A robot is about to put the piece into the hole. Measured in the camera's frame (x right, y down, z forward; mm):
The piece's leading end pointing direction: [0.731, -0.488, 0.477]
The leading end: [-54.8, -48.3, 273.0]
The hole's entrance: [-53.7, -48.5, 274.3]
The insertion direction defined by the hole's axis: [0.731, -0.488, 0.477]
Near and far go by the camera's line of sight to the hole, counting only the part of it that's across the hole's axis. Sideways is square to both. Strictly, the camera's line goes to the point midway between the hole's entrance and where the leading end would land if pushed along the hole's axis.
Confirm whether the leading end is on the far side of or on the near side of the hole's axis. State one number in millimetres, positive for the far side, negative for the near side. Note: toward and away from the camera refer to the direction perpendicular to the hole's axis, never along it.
-0.5
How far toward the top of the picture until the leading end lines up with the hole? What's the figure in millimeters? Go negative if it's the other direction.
-0.6
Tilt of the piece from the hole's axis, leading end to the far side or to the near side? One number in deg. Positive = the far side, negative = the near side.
0
